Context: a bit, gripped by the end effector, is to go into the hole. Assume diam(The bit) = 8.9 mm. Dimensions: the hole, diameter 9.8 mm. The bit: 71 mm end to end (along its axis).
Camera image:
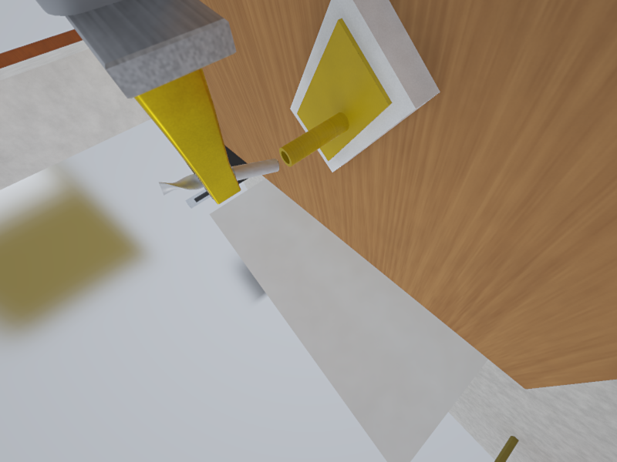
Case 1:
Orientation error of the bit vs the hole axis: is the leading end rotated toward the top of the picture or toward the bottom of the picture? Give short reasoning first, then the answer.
Leading end at [277, 164]
50 mm back along its center line: [201, 180]
If it were straight, that would be at [213, 204]
The difference has a component of 26.2 px toward the top of the picture
At about 1.76 px/mm, that's 26.2 / 1.76 = 14.9 mm
Its tail end leans asin(14.9 / 50) = 17° that way, so its leading end points toward the bottom of the picture
Answer: down
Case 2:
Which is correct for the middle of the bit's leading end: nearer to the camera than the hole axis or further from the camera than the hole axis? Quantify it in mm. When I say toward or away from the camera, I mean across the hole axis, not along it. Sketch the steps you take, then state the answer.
Leading end at [277, 164], hole at [285, 157]
Gap along the axis ≈ 8.4 mm
Pushed straight in, it lands at [286, 158]
Its miss has a component of 0.5 px nearer to the camera
Scale that way ≈ 0.51 px/mm
Offset = 0.5 / 0.51 = 1.0 mm
Answer: nearer, 1.0 mm
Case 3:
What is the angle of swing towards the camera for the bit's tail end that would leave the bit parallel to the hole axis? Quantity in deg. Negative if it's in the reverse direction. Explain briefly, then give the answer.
If it were straight, the bit would be seen about 72° from end-on
It's seen about 64° from end-on
Its tail end leans 72 - 64 = 8° nearer to the camera, so its leading end points further from the camera
Answer: -8
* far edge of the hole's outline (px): [283, 158]
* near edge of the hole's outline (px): [287, 156]
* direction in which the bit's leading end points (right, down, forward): [0.81, -0.33, 0.48]
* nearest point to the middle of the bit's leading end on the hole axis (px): [275, 163]
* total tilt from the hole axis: 19 degrees
